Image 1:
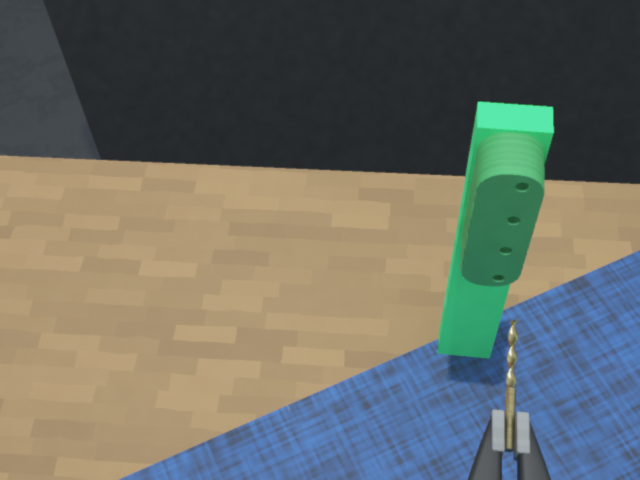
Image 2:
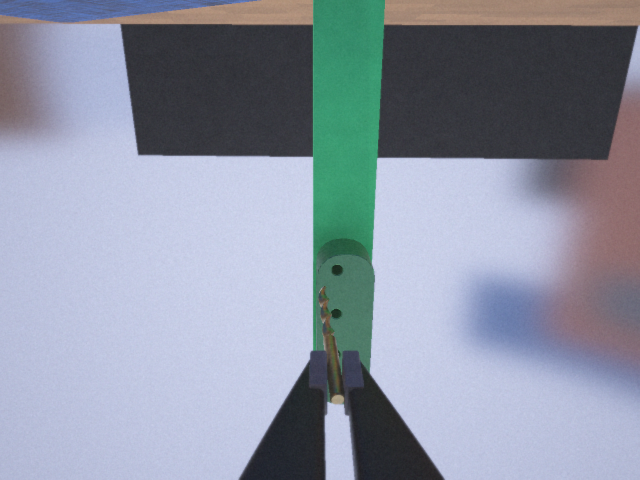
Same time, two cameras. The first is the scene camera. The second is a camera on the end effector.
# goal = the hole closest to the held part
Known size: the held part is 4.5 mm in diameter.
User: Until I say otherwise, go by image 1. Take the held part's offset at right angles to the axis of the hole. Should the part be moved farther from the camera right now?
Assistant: No
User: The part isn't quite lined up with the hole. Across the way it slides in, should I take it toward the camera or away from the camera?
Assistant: toward
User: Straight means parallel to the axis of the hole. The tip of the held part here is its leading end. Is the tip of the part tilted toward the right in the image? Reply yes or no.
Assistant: yes
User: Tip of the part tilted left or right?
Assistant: Right
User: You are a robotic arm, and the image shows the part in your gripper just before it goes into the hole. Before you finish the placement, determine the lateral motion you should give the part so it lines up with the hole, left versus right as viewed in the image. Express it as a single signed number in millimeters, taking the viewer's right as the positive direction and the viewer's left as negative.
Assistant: -7.3 mm
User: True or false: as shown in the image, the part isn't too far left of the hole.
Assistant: True
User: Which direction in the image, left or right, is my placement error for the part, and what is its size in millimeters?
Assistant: Right, 7.3 mm
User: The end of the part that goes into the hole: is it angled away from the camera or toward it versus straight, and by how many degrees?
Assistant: Away from the camera, 4°
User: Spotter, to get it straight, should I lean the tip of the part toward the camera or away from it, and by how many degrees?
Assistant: Toward the camera, 4°
